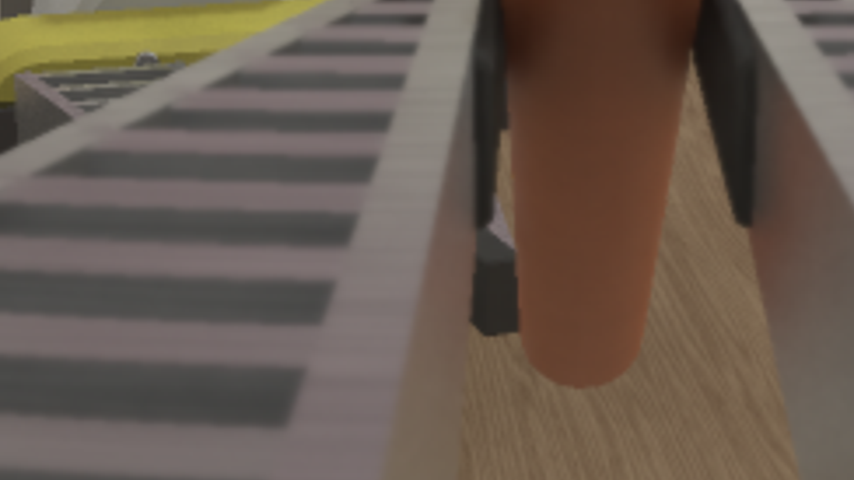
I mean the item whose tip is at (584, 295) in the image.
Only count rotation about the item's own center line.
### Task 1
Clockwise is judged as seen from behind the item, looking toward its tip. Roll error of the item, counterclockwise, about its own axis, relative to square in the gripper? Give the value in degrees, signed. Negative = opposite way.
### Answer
-5
